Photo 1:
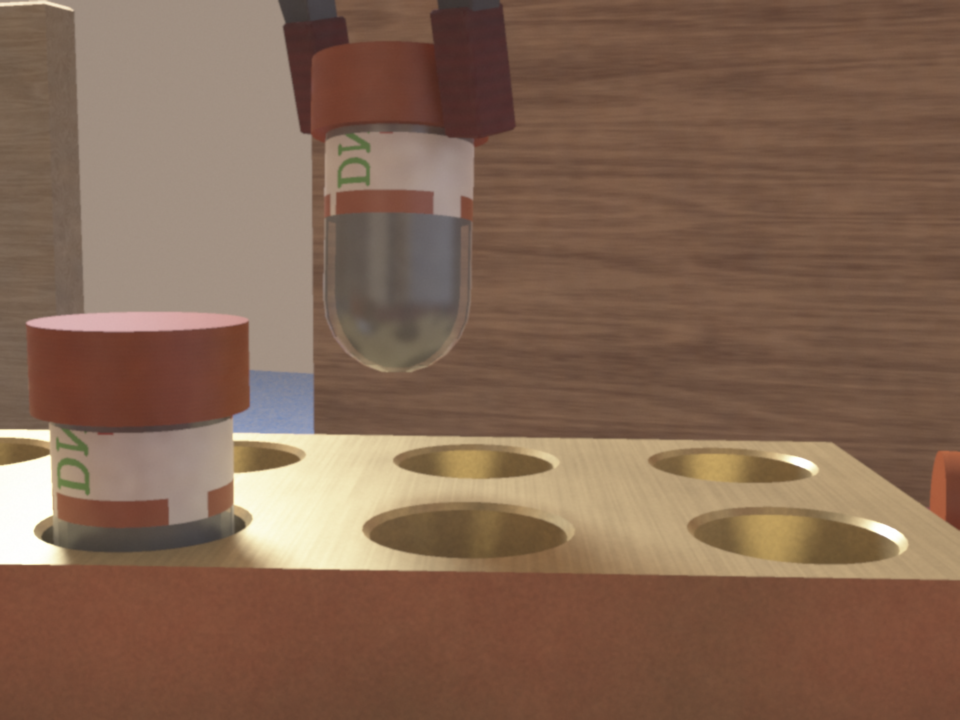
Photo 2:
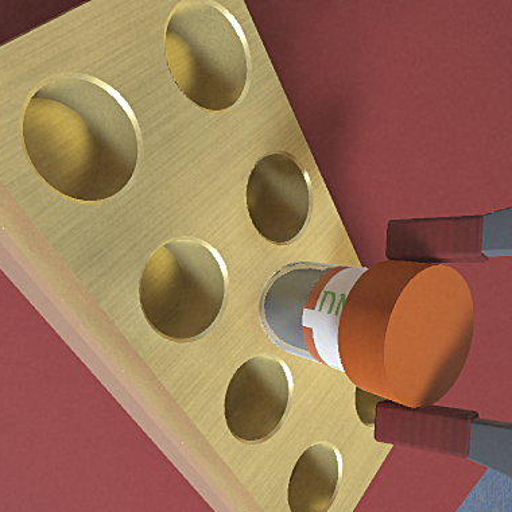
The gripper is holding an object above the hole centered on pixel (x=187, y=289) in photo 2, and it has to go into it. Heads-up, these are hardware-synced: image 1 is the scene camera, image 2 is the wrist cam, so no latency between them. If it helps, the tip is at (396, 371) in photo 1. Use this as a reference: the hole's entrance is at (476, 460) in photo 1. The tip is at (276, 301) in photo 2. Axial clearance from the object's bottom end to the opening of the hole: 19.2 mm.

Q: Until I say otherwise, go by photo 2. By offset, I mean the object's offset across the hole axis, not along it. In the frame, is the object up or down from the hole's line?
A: It's down from the line in the frame.

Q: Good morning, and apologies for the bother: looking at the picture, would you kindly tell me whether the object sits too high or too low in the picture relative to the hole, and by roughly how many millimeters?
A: Too low, by 1 mm

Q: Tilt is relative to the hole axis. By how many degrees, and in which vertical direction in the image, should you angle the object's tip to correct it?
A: 4° down

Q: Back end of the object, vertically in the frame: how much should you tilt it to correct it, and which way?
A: 4°, up

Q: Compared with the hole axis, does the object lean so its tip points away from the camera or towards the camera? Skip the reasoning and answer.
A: away

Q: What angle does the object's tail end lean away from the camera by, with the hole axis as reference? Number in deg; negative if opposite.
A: -5

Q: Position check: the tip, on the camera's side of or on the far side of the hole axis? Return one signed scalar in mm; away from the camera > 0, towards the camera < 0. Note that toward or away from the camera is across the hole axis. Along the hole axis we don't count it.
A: 20

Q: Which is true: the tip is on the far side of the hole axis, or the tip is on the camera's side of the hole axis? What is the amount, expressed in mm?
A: far side, 20 mm
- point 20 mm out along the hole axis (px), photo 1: (477, 359)
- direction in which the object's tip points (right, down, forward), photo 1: [-0.02, 1.00, 0.02]
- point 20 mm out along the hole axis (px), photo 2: (227, 293)
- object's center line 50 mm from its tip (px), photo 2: (409, 332)
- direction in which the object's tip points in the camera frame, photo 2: [-0.61, -0.16, 0.78]
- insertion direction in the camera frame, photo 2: [-0.68, -0.09, 0.73]
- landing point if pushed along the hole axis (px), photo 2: (236, 297)
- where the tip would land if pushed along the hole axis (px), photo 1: (396, 474)

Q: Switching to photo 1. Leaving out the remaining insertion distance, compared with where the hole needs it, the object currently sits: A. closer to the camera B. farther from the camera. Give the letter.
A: A

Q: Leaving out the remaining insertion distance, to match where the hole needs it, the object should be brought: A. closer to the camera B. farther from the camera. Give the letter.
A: B
